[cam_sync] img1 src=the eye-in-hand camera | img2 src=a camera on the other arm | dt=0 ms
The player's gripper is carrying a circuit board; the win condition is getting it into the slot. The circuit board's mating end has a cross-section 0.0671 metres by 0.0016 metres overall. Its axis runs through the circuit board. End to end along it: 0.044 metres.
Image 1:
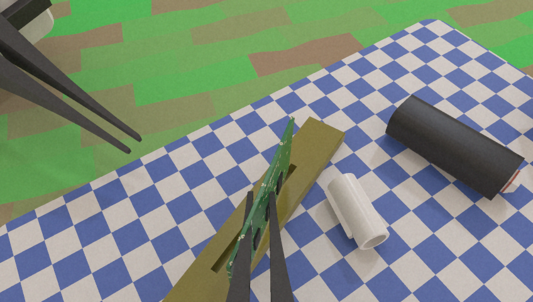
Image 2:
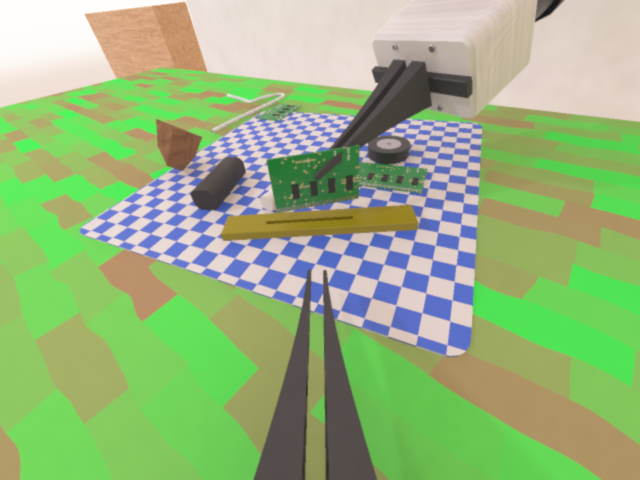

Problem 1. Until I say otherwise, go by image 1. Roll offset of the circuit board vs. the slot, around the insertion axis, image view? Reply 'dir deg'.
ccw 14
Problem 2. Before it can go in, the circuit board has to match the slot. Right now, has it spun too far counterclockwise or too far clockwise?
counterclockwise
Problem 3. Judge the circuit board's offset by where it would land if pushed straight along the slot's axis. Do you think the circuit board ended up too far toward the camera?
Yes
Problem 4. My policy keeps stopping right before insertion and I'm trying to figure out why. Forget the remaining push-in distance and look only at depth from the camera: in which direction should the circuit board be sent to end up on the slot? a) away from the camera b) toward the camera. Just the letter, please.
a
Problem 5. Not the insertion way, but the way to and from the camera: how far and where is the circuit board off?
11.8 mm too close to the camera
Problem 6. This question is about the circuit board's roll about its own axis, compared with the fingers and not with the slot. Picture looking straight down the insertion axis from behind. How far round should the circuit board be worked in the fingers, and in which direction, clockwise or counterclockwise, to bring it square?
20° counterclockwise
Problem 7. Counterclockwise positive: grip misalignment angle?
-20°
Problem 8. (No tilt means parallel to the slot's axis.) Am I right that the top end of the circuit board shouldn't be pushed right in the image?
Yes
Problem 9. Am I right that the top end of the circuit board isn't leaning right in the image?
No
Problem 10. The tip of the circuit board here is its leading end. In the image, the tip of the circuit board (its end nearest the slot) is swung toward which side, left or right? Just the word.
left
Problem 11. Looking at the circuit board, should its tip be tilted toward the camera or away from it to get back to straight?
toward
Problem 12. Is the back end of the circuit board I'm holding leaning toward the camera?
Yes.
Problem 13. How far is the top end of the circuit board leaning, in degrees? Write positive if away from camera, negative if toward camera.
-3°
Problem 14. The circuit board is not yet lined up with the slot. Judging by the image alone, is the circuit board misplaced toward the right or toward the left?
Toward the right
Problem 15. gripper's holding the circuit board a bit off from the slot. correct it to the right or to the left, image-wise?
to the left
